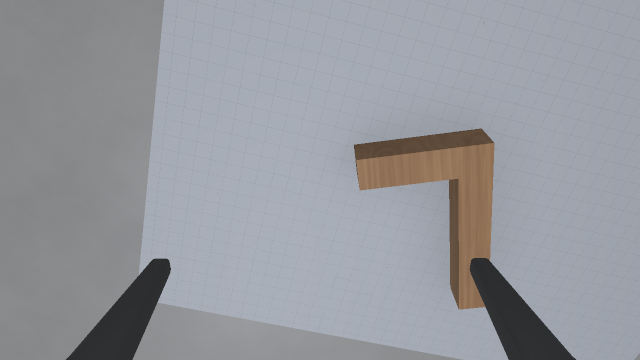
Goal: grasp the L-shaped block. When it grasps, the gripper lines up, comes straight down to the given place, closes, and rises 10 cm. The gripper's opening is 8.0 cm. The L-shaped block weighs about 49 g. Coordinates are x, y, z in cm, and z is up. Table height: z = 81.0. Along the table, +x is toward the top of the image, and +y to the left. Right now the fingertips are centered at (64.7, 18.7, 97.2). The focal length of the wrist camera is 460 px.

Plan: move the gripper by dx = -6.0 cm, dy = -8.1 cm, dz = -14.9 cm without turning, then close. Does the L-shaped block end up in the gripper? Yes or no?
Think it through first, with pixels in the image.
Open fingertips: (386, 194) and (516, 193)
Their height above the table: 1.3 cm
Way in: clear.
The fingers overlap it by 1.0 cm from their tips.
Width at the pads: 2.0 cm
Once gripped, the pads press on it about 10° from head-on.
Weight: about 49 g
Center of mass: (449, 204), 1.5 cm horizontally from the middle of where it's gripped
The pads can hold that.
Answer: Yes

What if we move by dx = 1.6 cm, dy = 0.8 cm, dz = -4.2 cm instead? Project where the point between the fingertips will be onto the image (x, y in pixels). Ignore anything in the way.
(295, 148)

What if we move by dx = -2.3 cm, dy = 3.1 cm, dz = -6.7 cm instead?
(246, 209)
